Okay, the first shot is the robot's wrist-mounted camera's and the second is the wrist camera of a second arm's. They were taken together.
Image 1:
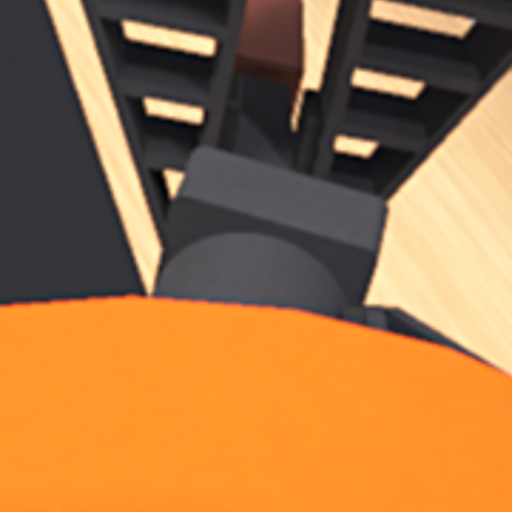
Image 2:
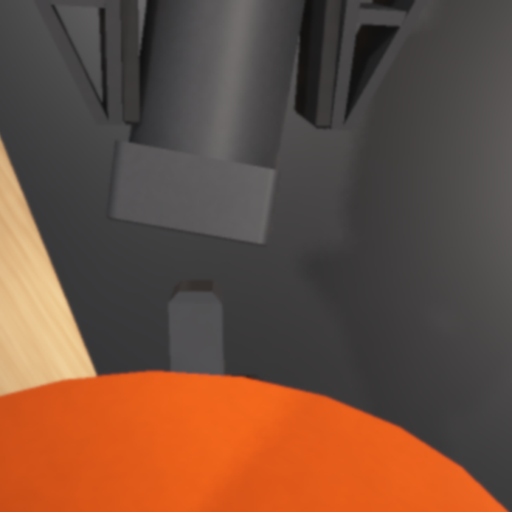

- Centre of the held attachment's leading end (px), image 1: [268, 266]
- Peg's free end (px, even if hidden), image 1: [250, 297]
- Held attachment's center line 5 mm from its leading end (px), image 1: [258, 298]
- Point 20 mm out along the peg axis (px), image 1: [248, 424]
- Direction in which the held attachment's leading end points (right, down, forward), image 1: [0.10, -0.60, 0.79]
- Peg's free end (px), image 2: [196, 285]
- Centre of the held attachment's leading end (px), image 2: [193, 226]
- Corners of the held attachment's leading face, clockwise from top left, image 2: [103, 218], [130, 209], [263, 233], [269, 248]
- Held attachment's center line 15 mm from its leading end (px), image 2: [211, 100]
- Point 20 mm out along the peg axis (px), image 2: [192, 135]
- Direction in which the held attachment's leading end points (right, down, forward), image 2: [-0.18, 0.96, 0.23]
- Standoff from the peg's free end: 9.5 mm
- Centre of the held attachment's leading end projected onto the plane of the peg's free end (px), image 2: [195, 302]
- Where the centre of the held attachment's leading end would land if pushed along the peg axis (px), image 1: [268, 212]
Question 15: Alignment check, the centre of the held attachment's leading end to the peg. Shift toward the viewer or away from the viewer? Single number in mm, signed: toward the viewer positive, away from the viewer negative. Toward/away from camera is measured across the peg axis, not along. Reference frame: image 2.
-10.5
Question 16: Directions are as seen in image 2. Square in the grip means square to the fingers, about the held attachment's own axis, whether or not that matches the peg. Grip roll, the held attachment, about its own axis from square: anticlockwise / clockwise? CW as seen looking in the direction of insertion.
Clockwise
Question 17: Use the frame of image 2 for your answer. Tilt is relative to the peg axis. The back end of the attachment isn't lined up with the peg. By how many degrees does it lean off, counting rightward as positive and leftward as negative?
+10°
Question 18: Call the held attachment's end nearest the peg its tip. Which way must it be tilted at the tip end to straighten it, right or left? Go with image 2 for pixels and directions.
right
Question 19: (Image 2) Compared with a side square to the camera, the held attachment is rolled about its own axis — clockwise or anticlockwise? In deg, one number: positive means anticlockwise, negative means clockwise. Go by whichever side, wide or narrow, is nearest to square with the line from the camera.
-3
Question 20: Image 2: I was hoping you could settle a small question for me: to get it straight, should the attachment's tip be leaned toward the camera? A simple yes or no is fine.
No
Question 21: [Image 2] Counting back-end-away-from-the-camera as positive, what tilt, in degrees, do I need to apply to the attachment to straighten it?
-3 degrees
